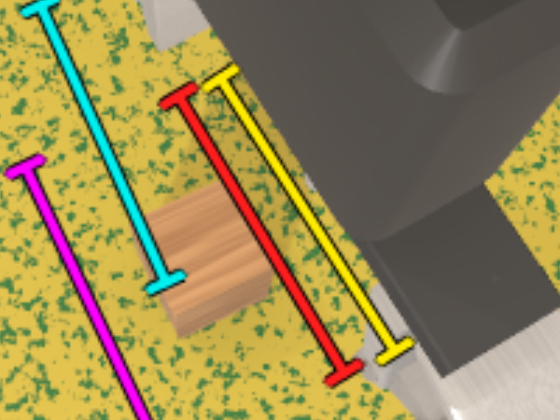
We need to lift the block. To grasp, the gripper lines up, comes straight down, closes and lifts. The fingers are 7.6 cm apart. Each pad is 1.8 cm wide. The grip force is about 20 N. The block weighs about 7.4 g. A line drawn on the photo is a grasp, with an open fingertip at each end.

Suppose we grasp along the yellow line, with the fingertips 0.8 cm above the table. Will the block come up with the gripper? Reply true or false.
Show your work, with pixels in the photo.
Open fingertips: (220, 78) and (394, 351)
Way in: clear.
Between the pads: nothing. They close 0.6 cm to the side of it.
Answer: false
